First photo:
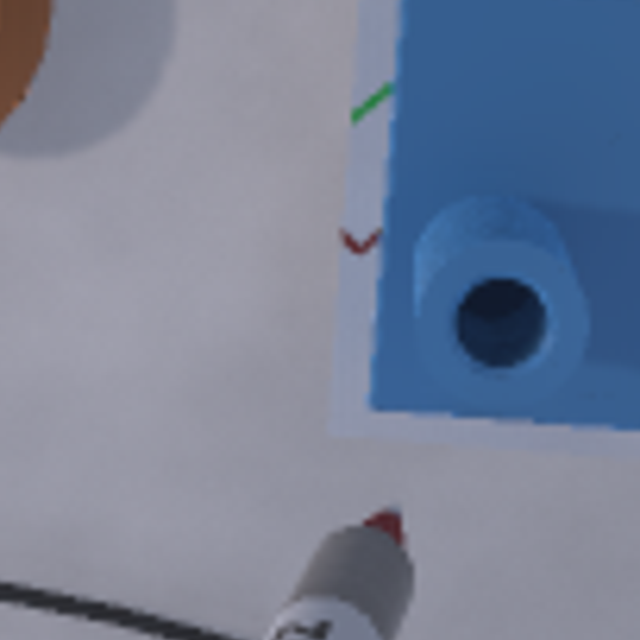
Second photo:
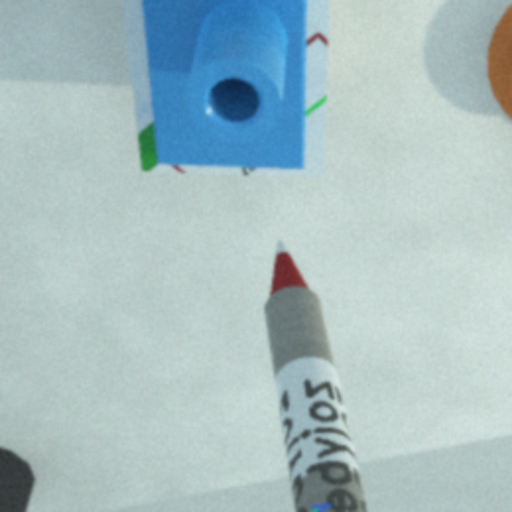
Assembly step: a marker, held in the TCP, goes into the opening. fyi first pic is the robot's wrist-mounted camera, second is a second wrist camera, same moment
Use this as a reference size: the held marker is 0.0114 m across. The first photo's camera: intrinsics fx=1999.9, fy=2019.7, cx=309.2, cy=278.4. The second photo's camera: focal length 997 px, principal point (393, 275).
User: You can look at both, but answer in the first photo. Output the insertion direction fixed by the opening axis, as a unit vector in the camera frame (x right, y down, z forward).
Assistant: [0.04, -0.22, 0.97]
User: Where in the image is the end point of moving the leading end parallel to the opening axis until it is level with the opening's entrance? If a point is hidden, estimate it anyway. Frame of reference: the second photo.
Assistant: (291, 85)
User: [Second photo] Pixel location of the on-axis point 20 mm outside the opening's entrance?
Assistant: (227, 144)
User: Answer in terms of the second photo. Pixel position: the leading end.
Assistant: (279, 242)
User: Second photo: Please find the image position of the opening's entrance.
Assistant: (233, 103)
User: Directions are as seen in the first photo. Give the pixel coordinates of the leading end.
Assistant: (394, 508)
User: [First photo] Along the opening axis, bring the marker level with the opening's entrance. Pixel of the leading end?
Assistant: (393, 357)
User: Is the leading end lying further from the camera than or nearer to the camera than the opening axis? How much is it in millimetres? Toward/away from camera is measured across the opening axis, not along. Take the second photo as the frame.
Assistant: nearer, 7.8 mm
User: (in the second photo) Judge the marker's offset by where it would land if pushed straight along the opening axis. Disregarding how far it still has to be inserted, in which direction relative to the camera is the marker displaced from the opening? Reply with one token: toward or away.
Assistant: toward
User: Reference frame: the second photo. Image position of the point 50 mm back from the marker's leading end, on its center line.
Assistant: (312, 414)
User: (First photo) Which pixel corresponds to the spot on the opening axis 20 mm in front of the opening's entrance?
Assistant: (510, 361)
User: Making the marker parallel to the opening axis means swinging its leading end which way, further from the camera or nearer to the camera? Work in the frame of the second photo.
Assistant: nearer
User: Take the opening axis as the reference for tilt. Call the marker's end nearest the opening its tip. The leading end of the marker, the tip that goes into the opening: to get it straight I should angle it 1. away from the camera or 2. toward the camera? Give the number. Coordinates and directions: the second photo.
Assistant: 2
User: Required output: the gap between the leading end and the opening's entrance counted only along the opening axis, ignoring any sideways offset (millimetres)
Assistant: 66.4 mm
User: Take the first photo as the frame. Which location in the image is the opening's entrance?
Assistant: (502, 325)
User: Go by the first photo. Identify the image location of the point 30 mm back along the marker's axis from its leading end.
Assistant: (347, 608)
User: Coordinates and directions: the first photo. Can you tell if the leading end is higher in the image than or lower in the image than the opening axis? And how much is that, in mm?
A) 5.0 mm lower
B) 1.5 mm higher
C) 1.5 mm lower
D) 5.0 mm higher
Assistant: A
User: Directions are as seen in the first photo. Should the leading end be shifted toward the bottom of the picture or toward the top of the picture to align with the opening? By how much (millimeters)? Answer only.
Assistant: up, 5.0 mm
